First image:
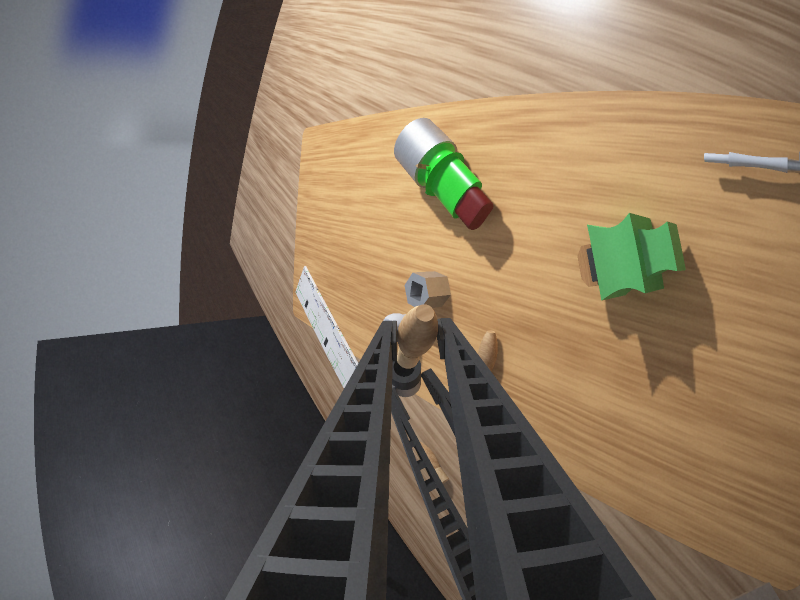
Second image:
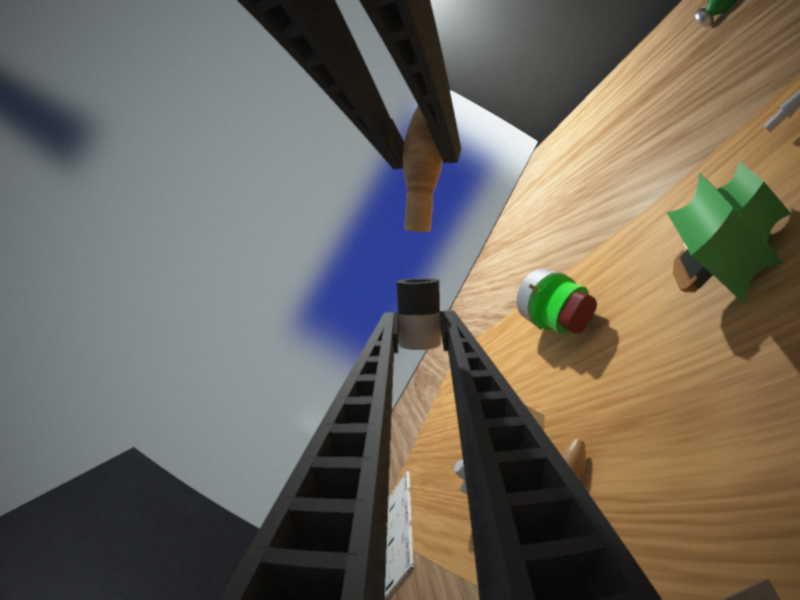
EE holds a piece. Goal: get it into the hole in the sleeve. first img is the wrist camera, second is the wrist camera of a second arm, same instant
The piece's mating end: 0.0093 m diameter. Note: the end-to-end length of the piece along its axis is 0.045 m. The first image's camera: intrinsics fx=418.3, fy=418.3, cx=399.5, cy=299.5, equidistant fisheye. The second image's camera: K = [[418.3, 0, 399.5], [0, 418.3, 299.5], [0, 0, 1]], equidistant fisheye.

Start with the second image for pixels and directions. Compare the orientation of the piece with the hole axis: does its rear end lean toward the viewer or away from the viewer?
Toward
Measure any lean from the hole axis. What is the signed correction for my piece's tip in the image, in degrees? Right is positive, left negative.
7°
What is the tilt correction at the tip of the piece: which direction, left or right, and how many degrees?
Right, 7°
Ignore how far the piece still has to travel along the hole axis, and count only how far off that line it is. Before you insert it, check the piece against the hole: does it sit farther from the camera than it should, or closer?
Closer
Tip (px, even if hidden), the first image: [407, 358]
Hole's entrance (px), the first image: [404, 366]
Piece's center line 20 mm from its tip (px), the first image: [414, 341]
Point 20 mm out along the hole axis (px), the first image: [402, 350]
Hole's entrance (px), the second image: [417, 280]
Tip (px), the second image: [417, 230]
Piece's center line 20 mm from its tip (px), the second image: [421, 174]
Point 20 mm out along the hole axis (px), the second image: [415, 225]
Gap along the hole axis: 18.3 mm
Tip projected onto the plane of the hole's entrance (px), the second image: [419, 281]
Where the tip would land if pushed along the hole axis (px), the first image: [408, 372]
